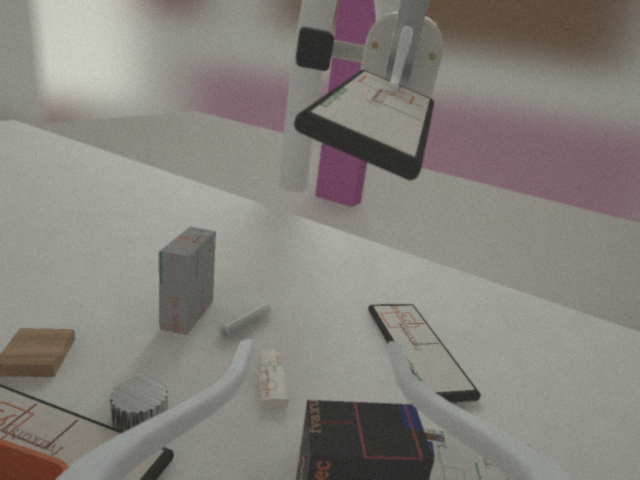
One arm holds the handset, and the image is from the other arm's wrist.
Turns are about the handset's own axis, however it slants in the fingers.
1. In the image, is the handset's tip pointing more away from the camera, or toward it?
toward
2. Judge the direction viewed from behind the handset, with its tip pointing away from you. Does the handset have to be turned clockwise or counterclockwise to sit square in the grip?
clockwise
